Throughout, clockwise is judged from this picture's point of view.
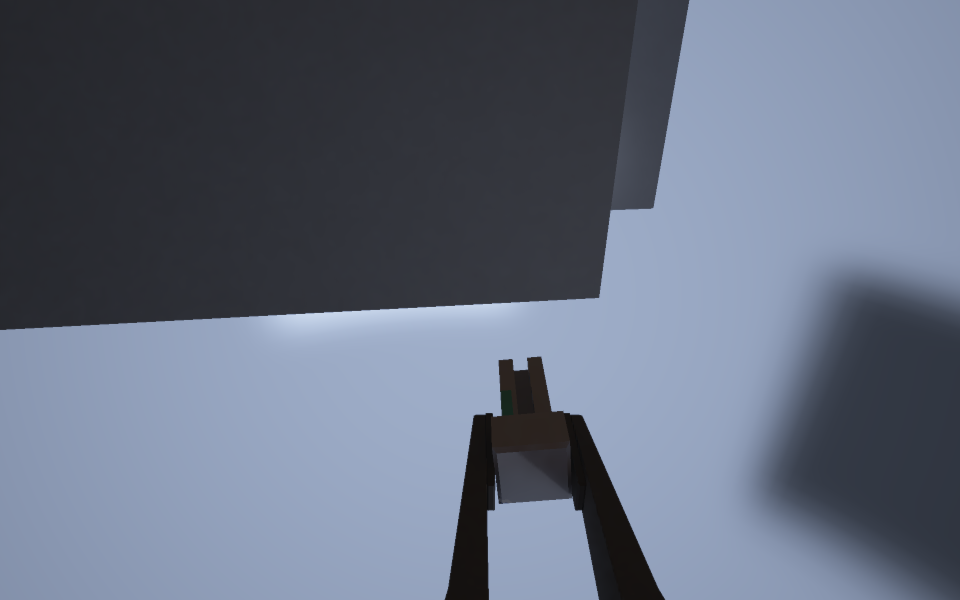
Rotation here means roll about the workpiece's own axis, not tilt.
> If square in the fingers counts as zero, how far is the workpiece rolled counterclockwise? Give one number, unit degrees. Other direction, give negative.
6
